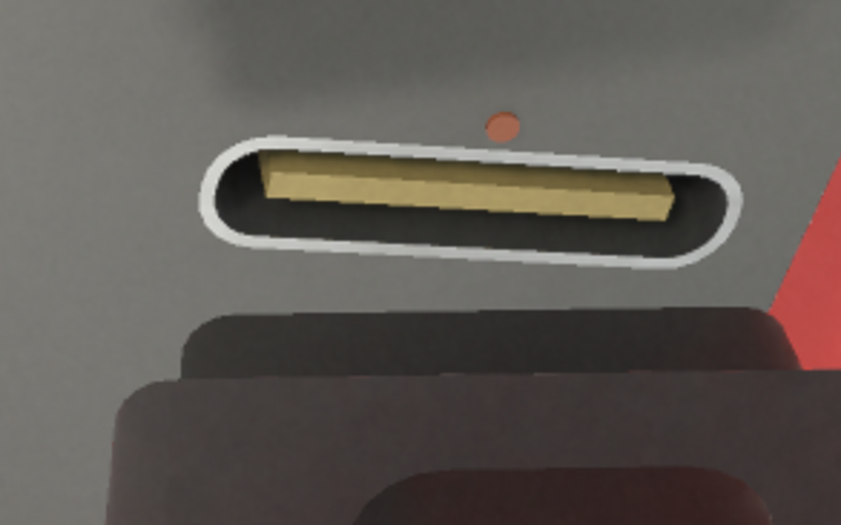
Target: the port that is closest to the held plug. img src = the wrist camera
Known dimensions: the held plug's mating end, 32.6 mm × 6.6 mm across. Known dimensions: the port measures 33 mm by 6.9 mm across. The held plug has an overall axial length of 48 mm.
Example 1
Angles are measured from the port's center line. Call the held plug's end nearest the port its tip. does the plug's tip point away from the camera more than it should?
yes

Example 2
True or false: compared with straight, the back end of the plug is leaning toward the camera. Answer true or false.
true

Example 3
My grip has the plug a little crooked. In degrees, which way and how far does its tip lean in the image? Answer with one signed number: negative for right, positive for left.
-2.4°

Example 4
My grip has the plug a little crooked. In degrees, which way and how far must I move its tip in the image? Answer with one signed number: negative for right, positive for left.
2.4°

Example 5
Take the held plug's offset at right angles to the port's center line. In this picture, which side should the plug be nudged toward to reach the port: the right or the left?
It should be nudged toward the right.

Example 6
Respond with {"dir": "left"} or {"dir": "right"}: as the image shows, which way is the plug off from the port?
{"dir": "left"}

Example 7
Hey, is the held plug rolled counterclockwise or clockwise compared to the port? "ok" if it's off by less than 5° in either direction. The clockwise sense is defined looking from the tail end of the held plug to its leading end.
Counterclockwise

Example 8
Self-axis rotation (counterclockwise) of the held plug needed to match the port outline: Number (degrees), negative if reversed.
-10.0

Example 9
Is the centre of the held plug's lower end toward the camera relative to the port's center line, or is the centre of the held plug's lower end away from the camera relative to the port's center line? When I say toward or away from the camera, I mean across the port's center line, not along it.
Toward

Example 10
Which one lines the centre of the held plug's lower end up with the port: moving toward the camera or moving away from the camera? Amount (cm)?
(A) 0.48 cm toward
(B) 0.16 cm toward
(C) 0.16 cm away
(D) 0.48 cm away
D

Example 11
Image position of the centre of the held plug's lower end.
[483, 360]

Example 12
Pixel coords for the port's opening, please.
[476, 205]

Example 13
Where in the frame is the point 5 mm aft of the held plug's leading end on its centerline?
[494, 412]

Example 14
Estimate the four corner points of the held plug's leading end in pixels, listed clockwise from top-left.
[181, 312], [792, 303], [777, 407], [185, 416]

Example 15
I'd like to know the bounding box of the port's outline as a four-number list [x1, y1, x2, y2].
[208, 144, 739, 260]

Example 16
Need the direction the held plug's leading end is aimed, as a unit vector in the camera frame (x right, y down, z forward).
[0.00, -0.48, 0.88]

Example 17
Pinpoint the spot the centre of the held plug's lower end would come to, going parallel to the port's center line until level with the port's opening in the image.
[423, 160]

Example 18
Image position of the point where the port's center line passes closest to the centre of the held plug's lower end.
[541, 405]

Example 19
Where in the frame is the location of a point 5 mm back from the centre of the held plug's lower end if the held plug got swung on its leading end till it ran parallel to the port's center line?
[504, 427]
